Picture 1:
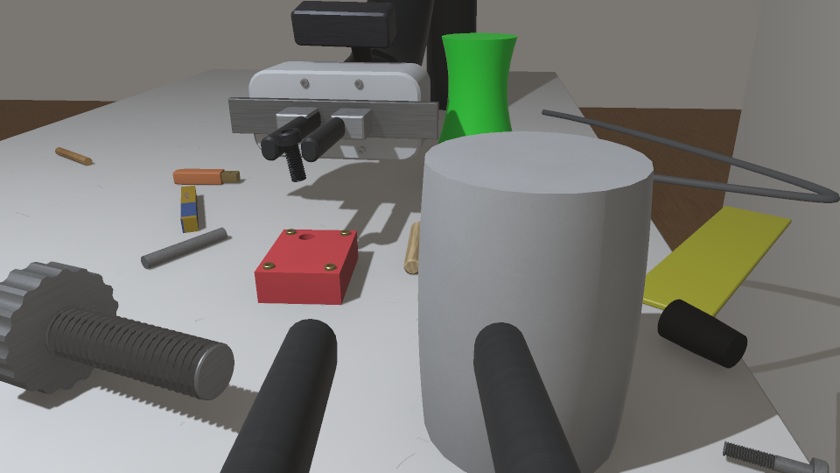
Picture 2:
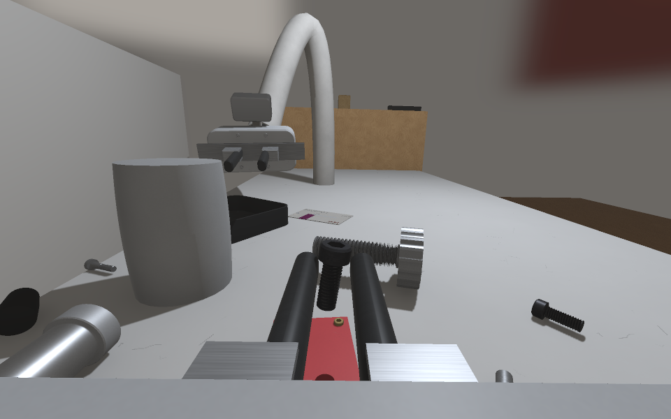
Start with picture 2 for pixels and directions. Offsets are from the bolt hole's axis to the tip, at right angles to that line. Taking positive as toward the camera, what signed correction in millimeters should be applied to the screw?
+3.5 mm
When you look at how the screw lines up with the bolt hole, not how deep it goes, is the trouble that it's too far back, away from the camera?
Yes
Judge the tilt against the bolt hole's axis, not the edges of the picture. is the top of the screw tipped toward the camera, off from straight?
no
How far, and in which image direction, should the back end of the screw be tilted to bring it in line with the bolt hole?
8.2° to the left
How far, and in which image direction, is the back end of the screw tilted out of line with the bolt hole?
8.2° to the right
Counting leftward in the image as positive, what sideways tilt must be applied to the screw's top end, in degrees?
8.2°
